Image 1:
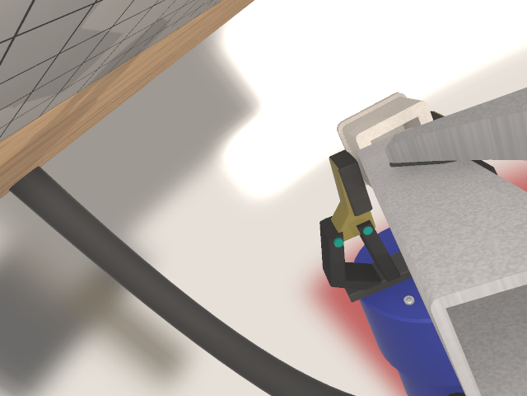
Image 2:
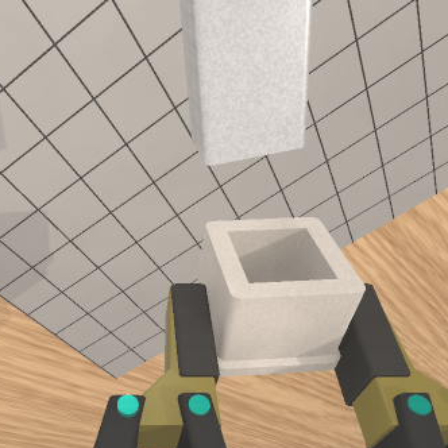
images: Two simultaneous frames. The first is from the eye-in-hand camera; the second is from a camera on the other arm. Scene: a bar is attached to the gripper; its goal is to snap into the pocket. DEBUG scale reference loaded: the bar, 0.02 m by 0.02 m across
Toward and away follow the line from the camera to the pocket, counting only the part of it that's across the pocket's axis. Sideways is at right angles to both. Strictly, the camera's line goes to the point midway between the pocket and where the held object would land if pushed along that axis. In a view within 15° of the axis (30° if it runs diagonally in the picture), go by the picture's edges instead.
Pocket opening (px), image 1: (402, 151)
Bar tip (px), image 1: (395, 165)
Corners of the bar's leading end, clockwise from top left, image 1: (356, 150), (414, 125), (434, 179), (378, 201)
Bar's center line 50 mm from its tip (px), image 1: (439, 218)
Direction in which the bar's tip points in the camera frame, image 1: [0.15, -0.31, 0.94]
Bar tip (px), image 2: (243, 140)
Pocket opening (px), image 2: (279, 253)
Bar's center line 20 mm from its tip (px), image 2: (241, 37)
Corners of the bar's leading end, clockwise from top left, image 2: (190, 135), (276, 118), (307, 146), (206, 166)
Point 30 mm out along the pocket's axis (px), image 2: (314, 132)
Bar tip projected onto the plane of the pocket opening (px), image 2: (225, 238)
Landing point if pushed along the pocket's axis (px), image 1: (370, 149)

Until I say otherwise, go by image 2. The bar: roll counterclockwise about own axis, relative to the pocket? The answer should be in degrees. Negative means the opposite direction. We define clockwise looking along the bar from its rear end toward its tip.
-1

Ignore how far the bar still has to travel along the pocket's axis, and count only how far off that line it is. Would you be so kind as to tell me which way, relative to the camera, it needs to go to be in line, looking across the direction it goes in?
Toward the camera

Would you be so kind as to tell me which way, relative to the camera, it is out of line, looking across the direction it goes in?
Away from the camera

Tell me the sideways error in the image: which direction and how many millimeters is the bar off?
Left, 13 mm

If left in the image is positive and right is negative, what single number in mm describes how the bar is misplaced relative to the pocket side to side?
+13 mm

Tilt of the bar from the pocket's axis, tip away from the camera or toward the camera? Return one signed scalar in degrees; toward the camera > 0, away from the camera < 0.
+2

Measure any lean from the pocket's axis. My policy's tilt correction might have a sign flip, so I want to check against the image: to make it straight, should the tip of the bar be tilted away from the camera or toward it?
The tip should be tilted away from the camera.
